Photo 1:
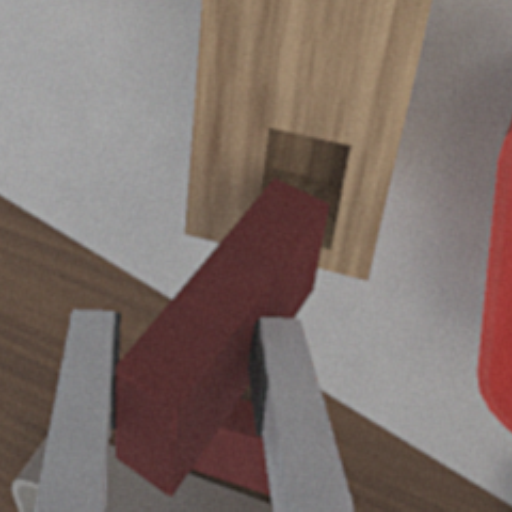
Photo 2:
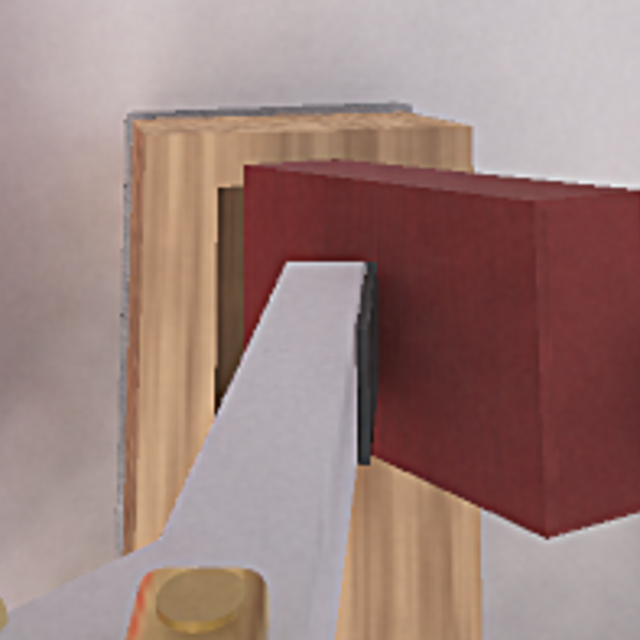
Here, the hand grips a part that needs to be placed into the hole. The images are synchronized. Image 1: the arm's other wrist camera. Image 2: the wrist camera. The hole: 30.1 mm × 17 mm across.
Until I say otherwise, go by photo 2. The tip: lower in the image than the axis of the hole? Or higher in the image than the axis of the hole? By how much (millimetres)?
higher, 6 mm

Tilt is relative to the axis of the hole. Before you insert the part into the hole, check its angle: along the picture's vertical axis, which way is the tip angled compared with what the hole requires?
Down

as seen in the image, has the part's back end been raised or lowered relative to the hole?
it's been raised.

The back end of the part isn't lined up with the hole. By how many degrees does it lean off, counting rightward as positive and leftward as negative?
+18°

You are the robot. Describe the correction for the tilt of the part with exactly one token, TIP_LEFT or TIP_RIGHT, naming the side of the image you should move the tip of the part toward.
TIP_RIGHT
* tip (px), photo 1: [296, 232]
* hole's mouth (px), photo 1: [301, 190]
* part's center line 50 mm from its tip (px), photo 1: [162, 409]
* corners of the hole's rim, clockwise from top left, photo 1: [269, 127], [351, 145], [331, 250], [255, 231]
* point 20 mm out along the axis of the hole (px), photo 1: [285, 258]
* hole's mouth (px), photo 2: [284, 309]
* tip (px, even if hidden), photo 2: [288, 271]
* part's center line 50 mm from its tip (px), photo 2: [557, 343]
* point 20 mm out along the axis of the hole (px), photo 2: [314, 347]
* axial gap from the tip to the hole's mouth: 7 mm
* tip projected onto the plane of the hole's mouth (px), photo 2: [279, 261]
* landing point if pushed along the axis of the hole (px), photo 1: [301, 210]
